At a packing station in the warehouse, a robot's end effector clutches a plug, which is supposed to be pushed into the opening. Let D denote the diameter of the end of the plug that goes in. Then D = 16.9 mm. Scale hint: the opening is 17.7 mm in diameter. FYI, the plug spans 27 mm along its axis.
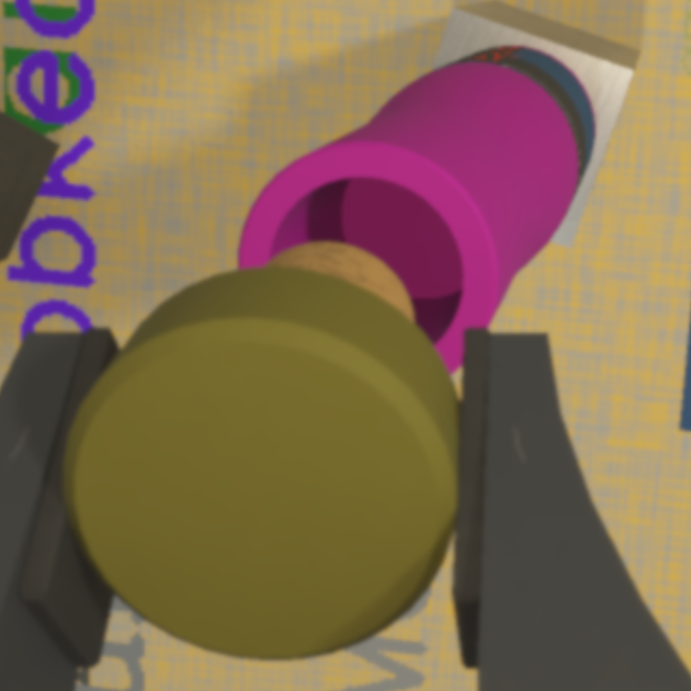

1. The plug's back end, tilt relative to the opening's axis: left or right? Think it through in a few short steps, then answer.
Tip at (328, 322)
20 mm back along its center line: (280, 446)
If it were straight, that would be at (248, 404)
The difference has a component of 28.8 px right
At about 15.11 px/mm, that's 28.8 / 15.11 = 1.9 mm
Its back end leans asin(1.9 / 20) = 5° that way, so its tip points left
Final answer: Right
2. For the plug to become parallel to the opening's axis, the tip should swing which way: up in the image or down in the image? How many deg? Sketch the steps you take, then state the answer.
Tip at (328, 322)
20 mm back along its center line: (280, 446)
If it were straight, that would be at (248, 404)
The difference has a component of 42.3 px down in the image
At about 14.75 px/mm, that's 42.3 / 14.75 = 2.9 mm
Its back end leans asin(2.9 / 20) = 8° that way, so its tip points up in the image
Final answer: Down, 8°
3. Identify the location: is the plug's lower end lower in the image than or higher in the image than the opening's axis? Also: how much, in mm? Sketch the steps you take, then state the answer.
Tip at (328, 322), opening at (365, 274)
Gap along the axis ≈ 13.1 mm
Pushed straight in, it lands at (366, 283)
Its miss has a component of 8.8 px down in the image
Scale that way ≈ 10.96 px/mm
Offset = 8.8 / 10.96 = 0.8 mm
Final answer: Lower, 0.8 mm
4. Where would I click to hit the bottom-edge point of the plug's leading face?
(333, 399)
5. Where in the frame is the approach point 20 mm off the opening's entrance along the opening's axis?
(303, 336)
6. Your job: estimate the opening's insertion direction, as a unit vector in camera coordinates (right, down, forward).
[0.11, -0.21, 0.97]
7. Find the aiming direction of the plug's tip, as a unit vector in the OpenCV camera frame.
[0.01, -0.35, 0.94]
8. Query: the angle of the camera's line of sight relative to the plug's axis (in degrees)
25°
